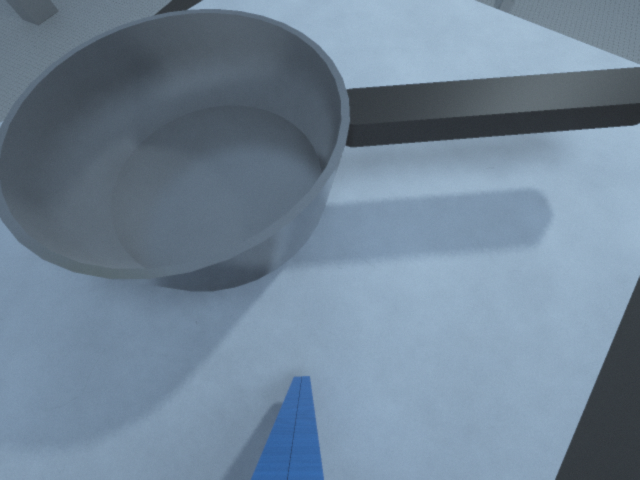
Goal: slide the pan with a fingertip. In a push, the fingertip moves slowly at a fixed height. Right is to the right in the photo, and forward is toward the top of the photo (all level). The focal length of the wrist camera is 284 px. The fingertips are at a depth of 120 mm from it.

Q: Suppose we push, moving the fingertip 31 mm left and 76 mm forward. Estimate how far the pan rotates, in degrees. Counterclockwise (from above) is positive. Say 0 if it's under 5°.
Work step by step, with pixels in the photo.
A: The push goes from (302, 384) to (247, 223).
In the photo, it goes mostly up.
The center of mass is at (226, 162). Projected to the push's height, it's at (233, 175).
The push's line passes through the center of mass.
Pushing up, through the center of mass, slides it with almost no turn.
Answer: 0
